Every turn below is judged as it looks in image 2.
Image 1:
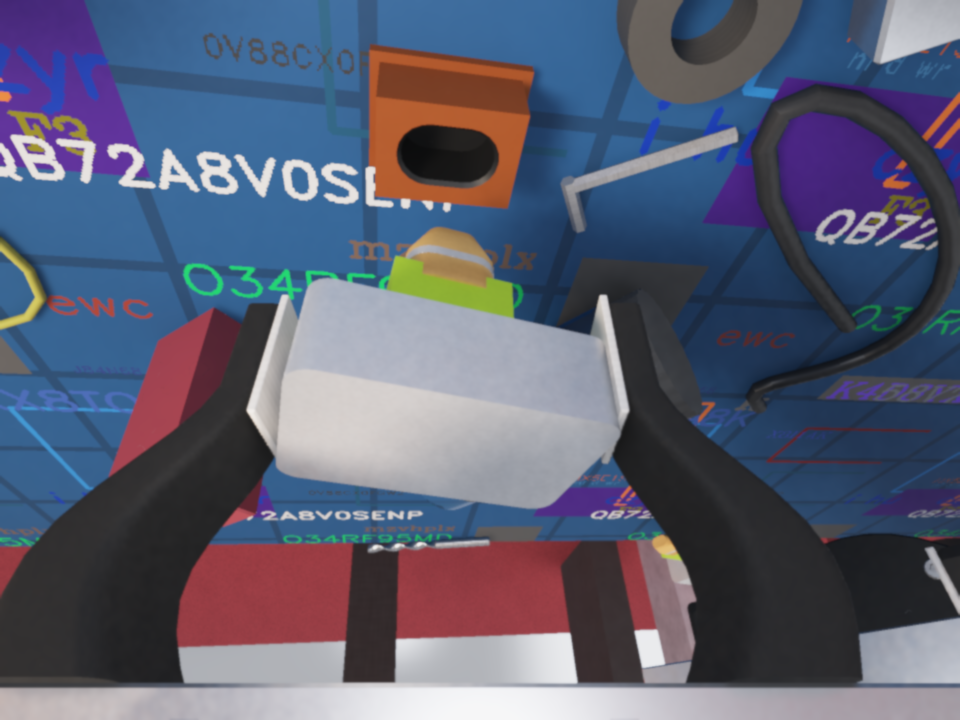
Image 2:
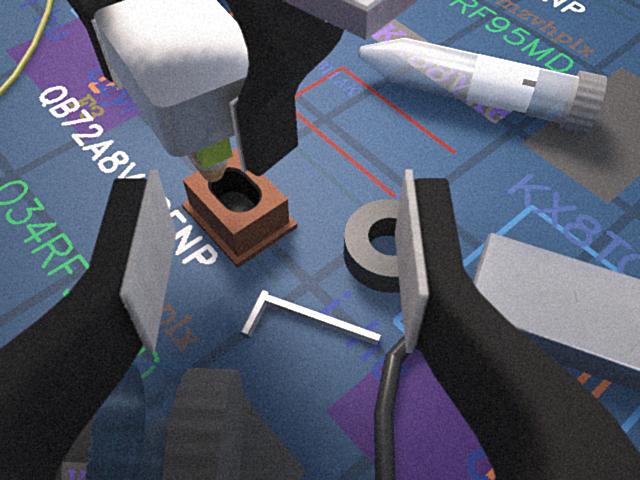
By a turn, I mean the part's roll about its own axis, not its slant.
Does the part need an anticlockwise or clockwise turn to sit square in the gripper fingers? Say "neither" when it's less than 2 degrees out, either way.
Anticlockwise
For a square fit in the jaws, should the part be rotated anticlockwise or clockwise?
Anticlockwise
